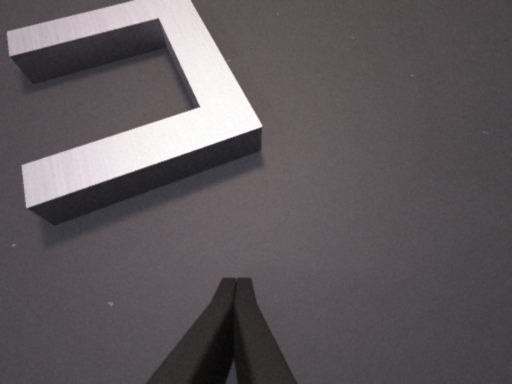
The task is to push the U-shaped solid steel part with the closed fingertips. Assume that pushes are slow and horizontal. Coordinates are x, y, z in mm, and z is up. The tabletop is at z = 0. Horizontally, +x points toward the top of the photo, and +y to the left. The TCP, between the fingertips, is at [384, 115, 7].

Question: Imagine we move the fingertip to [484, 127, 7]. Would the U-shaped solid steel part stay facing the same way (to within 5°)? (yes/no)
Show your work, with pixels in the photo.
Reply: The push goes from [236, 304] to [220, 104].
In the photo, it goes mostly up.
The center of mass is at [148, 82]. Projected to the push's height, it's at [150, 86].
The push's line passes right of the center of mass.
Pushing up, right of the center of mass, turns it counterclockwise.
Answer: no
